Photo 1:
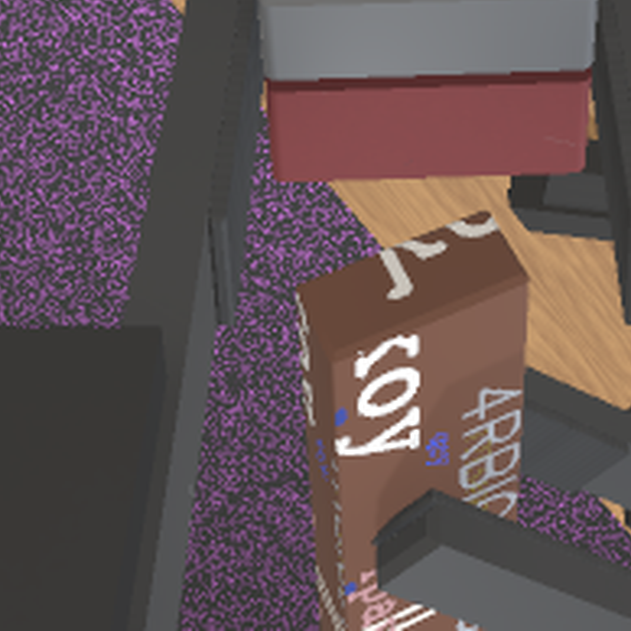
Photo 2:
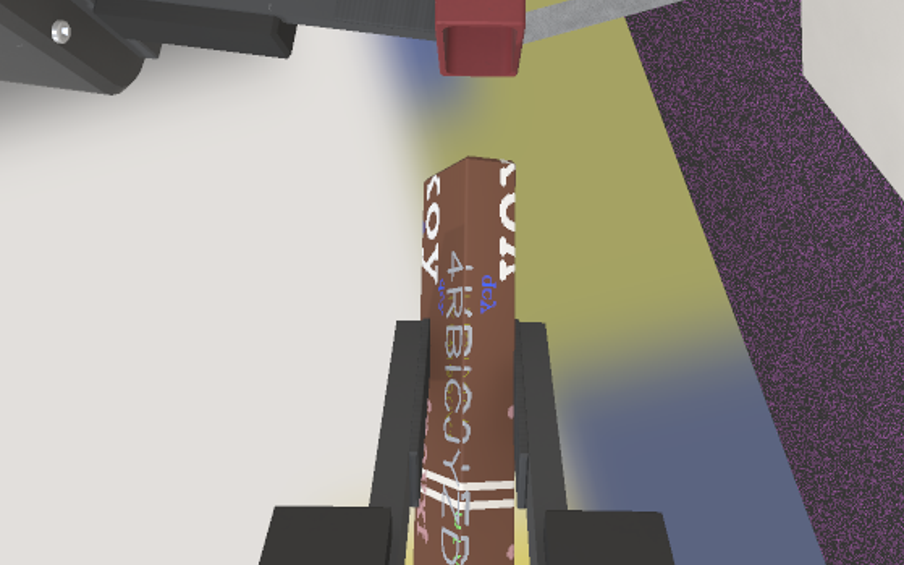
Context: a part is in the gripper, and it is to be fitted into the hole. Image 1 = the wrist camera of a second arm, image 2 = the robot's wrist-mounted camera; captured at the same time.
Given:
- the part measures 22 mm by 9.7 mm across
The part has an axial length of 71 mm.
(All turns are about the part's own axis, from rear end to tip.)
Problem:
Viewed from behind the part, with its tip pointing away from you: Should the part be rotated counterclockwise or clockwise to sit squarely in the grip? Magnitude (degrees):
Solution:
counterclockwise, 23°

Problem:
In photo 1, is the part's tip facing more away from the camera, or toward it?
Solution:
toward
